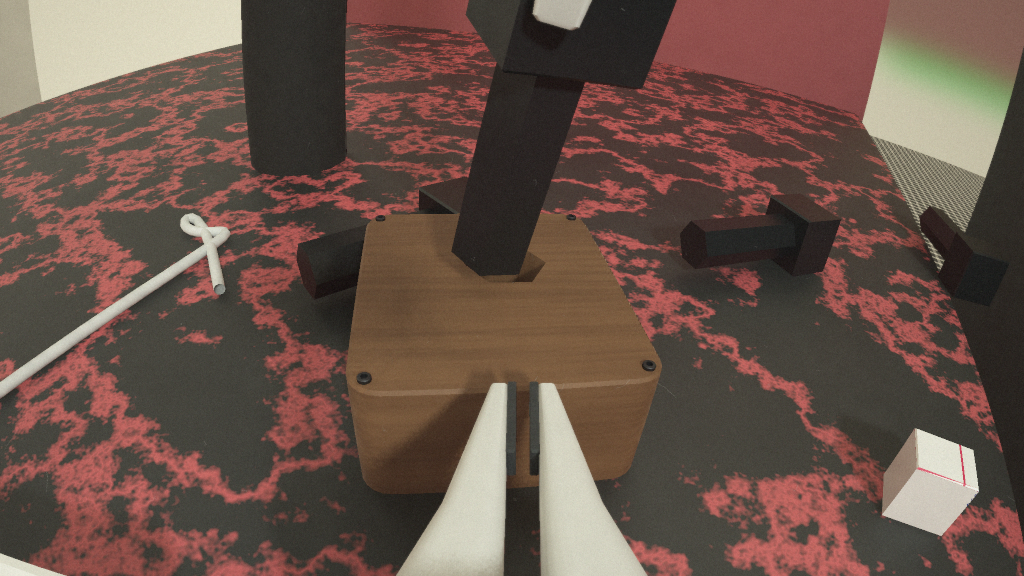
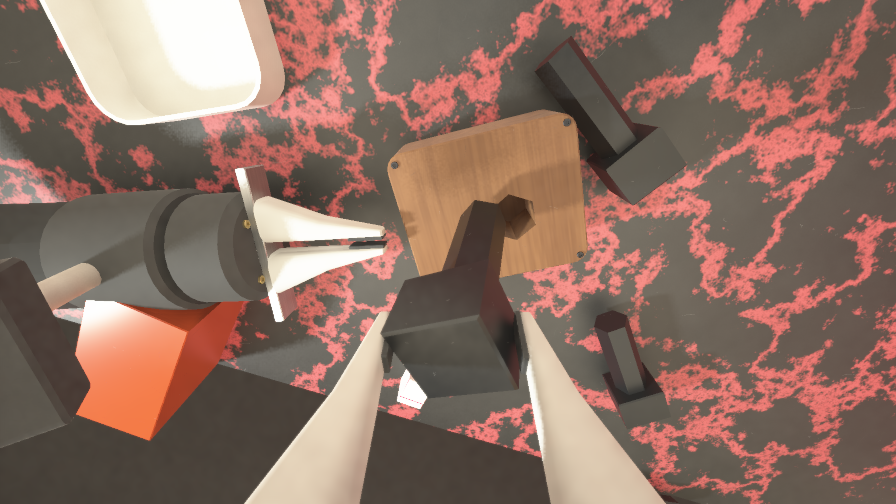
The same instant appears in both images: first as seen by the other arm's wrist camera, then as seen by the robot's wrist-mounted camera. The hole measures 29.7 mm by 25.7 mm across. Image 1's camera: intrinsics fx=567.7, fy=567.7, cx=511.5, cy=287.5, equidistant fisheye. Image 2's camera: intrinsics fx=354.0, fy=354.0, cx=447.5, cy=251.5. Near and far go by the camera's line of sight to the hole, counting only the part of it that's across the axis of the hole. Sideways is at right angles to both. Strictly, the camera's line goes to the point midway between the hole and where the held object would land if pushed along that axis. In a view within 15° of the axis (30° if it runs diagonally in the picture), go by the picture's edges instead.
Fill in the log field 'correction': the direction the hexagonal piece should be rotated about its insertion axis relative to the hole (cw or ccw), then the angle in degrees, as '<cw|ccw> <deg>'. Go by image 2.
cw 10
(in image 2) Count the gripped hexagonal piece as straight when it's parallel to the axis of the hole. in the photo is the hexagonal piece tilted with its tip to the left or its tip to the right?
right
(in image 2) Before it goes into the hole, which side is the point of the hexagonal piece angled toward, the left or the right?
It's angled toward the right.
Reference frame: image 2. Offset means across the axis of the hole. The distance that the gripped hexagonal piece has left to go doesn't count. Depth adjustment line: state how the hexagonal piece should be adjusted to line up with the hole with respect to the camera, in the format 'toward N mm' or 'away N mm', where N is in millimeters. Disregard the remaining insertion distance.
away 10 mm
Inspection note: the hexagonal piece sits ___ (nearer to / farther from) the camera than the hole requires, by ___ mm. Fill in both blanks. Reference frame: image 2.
Nearer to, 10 mm
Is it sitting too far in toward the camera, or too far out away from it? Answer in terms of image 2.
Too far in toward the camera
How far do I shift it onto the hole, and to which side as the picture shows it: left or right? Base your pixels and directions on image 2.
16 mm to the right
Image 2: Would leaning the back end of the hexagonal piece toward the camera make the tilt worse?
No
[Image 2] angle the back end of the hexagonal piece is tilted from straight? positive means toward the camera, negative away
-6°
